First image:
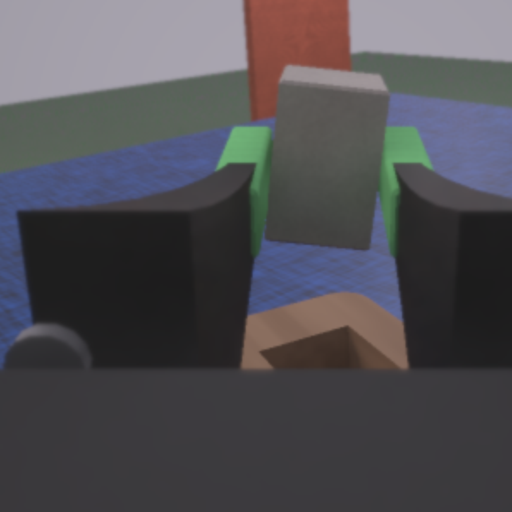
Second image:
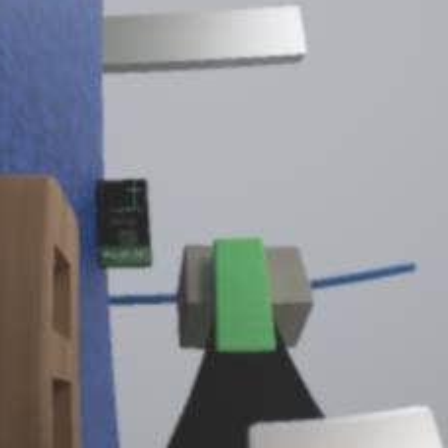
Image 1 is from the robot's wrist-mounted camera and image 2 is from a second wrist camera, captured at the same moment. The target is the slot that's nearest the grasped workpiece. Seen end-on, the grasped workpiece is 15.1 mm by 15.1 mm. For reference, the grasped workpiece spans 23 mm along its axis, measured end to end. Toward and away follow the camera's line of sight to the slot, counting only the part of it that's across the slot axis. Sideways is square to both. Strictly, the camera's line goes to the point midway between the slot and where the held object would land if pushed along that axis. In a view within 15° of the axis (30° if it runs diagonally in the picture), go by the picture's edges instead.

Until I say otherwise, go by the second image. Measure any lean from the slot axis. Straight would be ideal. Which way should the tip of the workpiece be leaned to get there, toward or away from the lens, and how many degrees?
Away from the lens, 6°
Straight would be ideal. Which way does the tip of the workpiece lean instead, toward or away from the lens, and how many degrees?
Toward the lens, 6°
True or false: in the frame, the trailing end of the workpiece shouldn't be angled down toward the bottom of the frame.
True
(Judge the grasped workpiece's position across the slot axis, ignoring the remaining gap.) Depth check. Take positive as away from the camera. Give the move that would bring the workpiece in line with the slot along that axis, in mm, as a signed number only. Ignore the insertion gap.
+2
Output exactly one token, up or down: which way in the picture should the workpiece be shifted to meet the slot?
up
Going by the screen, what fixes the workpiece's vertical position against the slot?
Bring it higher
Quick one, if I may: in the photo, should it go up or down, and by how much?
Up, 1 mm
